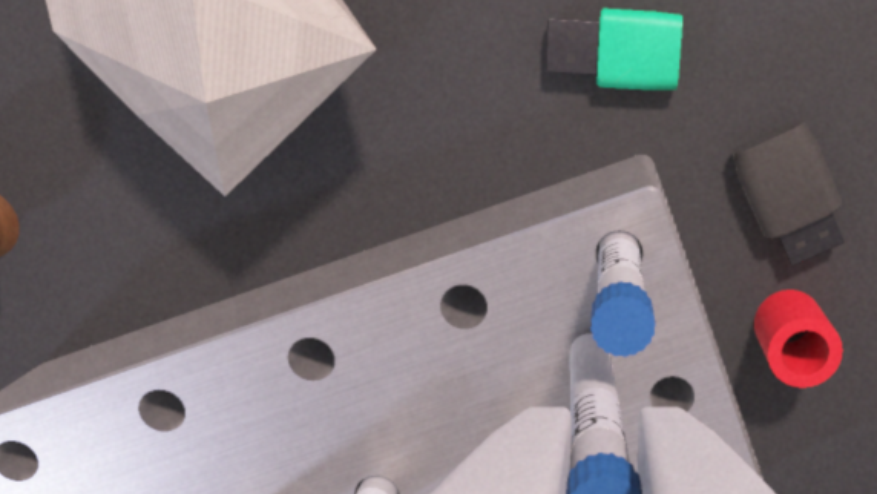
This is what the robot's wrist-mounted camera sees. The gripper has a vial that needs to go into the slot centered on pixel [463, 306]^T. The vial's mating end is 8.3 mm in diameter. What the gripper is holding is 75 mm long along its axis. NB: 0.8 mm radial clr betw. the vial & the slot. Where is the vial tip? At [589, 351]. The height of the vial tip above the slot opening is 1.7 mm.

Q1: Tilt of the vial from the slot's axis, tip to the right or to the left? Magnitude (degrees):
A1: Left, 1 degree
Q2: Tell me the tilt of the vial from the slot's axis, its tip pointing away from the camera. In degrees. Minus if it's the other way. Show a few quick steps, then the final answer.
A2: If it were straight, the vial would be seen about 23° from end-on
It's seen about 16° from end-on
Its rear end leans 23 - 16 = 7° nearer to the camera, so its tip points further from the camera
=> 7
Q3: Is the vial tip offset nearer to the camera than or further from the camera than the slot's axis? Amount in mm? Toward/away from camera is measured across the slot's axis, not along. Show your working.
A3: Tip at [589, 351], slot at [463, 306]
Gap along the axis ≈ 1.7 mm
Pushed straight in, it lands at [589, 348]
Its miss has a component of 13.2 px further from the camera
Scale that way ≈ 4.46 px/mm
Offset = 13.2 / 4.46 = 3.0 mm
=> Further, 3.0 mm
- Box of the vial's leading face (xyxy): [571, 334, 607, 369]
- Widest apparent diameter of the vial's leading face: 36 px
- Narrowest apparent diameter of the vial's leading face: 34 px
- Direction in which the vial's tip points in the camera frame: [-0.08, -0.13, 0.99]
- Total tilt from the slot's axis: 7 degrees
